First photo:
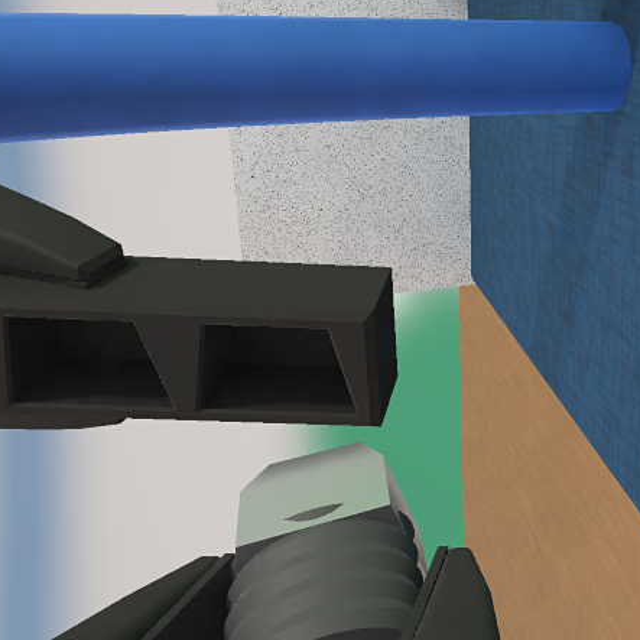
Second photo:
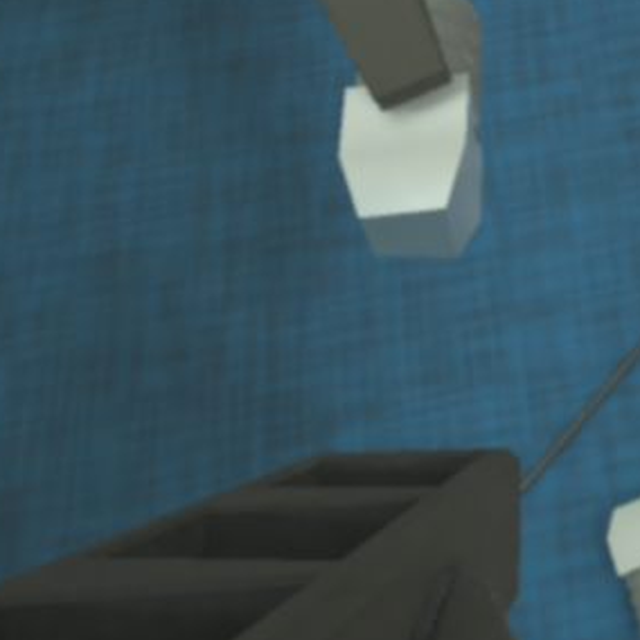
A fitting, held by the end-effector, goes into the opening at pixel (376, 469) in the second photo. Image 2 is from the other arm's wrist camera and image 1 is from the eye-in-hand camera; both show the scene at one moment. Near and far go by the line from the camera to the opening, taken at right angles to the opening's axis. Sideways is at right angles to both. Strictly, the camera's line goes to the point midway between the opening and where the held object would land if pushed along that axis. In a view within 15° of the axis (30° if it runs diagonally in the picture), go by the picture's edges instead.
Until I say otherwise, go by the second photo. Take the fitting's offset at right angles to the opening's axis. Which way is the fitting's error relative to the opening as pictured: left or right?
Right
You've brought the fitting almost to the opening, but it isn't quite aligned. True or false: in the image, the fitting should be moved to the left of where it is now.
True
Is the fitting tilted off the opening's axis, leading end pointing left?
Yes
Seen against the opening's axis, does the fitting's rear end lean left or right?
Right
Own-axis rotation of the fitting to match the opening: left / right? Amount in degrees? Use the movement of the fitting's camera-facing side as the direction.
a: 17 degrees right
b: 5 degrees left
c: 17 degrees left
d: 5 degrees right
b
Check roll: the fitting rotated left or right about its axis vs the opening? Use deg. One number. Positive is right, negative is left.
5
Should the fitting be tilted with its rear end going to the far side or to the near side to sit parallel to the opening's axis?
Near side
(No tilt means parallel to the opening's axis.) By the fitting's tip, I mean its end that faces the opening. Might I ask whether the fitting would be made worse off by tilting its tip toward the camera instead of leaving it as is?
Yes
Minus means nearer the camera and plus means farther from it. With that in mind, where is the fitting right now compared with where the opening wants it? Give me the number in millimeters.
+20.4 mm
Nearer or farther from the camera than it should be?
farther
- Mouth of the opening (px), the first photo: (271, 372)
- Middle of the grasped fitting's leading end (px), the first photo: (321, 480)
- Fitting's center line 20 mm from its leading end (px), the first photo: (325, 566)
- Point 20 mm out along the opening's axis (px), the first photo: (235, 434)
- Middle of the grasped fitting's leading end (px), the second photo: (409, 235)
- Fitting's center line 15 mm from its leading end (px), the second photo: (415, 150)
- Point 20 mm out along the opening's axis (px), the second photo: (381, 316)
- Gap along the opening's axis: 32.4 mm
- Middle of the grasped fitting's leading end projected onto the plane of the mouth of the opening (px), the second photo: (403, 450)
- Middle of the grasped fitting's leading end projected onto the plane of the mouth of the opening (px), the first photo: (364, 371)
